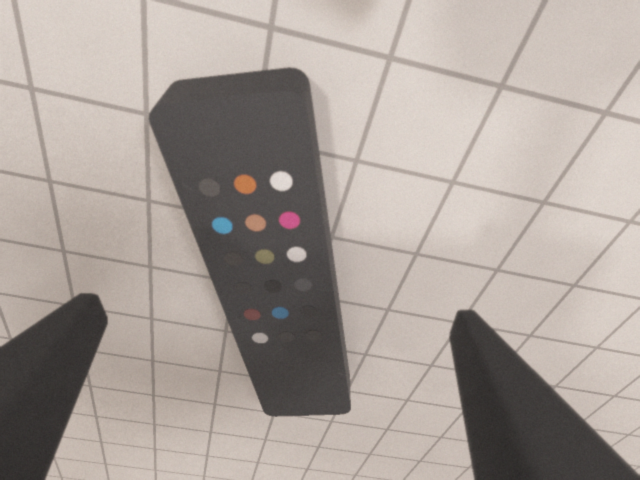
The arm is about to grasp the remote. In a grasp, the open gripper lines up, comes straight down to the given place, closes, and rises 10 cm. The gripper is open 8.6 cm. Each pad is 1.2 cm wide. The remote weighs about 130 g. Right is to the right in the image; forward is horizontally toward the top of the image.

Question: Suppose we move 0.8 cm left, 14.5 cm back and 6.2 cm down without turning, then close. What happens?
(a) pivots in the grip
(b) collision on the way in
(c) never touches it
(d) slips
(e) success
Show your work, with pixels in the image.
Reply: Open fingertips: (214, 394) and (366, 400)
Their height above the table: 0.7 cm
Way in: clear.
The fingers overlap it by 1.2 cm from their tips.
They meet a corner or a slope.
That's too steep for friction to hold.
Answer: d

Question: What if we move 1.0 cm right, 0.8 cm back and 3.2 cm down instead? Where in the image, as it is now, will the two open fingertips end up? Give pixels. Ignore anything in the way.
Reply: (183, 245) and (458, 257)
